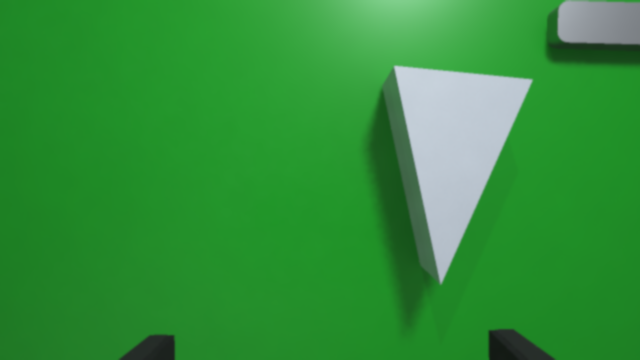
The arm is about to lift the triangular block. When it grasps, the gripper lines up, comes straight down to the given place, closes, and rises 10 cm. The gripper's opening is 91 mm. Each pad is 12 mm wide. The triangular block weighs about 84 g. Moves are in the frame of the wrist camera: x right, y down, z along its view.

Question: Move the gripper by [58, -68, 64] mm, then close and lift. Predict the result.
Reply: It's held firmly, and lifts cleanly.

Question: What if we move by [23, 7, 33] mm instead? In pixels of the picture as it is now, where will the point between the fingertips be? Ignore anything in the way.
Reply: [392, 339]

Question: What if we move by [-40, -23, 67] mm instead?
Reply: [234, 242]

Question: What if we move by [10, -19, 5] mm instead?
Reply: [365, 285]

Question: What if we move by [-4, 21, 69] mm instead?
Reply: [319, 342]

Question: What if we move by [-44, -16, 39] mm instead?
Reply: [210, 271]
